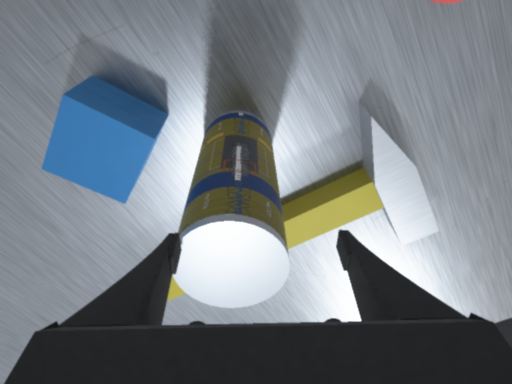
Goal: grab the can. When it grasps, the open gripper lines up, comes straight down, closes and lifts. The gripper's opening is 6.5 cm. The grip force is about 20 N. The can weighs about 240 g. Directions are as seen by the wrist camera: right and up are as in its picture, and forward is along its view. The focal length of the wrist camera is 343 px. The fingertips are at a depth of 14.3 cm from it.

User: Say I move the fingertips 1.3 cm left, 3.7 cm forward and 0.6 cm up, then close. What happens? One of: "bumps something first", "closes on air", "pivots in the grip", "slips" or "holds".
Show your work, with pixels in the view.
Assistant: Open fingertips: (170, 219) and (294, 217)
Their height above the table: 10.1 cm
Way in: clear.
The fingers overlap it by 3.3 cm from their tips.
Width at the pads: 5.2 cm
Once gripped, the pads press on it head-on.
Weight: about 240 g
Center of mass: (235, 189), 0.3 cm horizontally from the middle of where it's gripped
The pads can hold that.
Answer: holds

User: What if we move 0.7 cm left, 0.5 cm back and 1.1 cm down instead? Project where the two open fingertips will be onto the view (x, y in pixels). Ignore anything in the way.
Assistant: (159, 269) and (322, 266)

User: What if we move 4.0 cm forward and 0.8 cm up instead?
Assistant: (197, 215) and (319, 213)

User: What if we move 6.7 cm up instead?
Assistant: (180, 78) and (336, 76)
